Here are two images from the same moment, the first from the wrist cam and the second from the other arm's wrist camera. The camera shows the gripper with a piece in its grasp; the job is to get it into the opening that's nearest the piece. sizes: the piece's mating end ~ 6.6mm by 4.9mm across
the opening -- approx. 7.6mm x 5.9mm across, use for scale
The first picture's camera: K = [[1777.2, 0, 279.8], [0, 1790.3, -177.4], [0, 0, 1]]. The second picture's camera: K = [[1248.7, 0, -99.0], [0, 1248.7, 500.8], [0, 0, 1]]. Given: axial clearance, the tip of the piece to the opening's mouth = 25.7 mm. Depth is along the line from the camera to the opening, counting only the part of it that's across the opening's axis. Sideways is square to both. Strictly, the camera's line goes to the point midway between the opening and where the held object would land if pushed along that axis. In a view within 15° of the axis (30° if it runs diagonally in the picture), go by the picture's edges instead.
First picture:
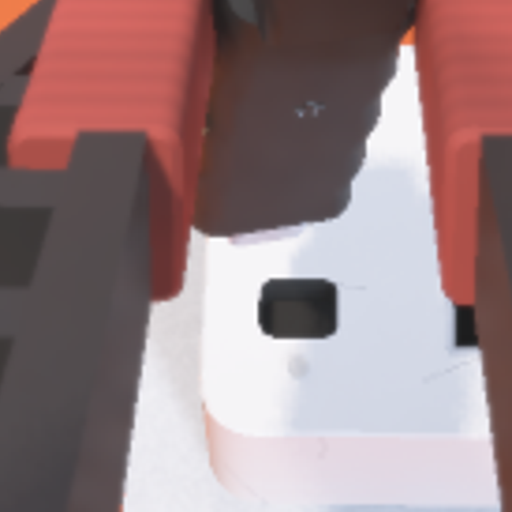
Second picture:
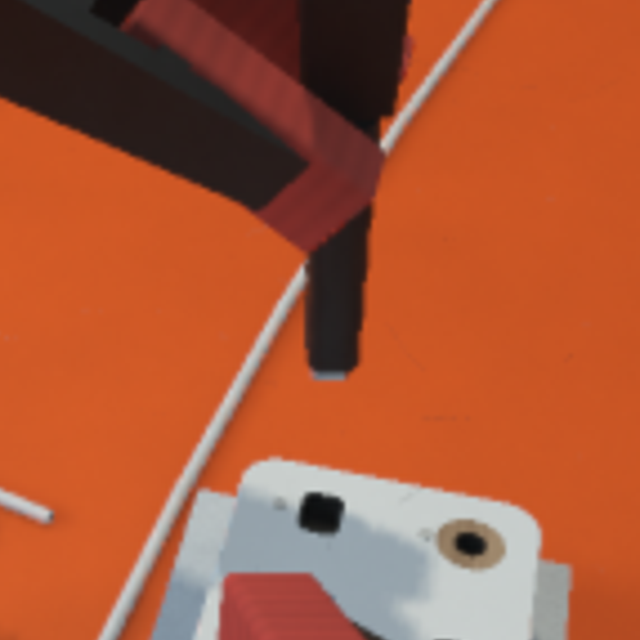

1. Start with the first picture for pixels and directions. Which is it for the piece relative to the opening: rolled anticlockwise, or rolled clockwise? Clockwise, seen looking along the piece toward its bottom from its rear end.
Anticlockwise

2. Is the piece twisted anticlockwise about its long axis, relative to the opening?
Yes

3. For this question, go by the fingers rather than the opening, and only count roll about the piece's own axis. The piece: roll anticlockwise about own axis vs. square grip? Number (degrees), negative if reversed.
13

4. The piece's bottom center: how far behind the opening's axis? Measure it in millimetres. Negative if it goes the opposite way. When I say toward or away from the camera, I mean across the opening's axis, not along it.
-3

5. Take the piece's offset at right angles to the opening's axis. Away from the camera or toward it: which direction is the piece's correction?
Away from the camera.

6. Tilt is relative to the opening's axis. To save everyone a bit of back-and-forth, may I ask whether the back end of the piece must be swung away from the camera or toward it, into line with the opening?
Away

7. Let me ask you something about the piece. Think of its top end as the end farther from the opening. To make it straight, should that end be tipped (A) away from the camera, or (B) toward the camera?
A

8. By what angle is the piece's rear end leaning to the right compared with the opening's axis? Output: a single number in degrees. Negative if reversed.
6
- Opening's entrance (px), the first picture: (298, 308)
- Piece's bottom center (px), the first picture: (261, 214)
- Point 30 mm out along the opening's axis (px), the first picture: (297, 159)
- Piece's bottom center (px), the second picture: (329, 362)
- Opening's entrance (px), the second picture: (320, 513)
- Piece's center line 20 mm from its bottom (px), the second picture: (336, 246)
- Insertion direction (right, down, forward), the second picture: [0.11, 0.65, 0.75]
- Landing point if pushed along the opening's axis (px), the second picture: (304, 494)
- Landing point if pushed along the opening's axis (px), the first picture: (267, 336)

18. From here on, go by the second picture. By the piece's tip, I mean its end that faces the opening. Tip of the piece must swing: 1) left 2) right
1

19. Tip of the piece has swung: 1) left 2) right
2
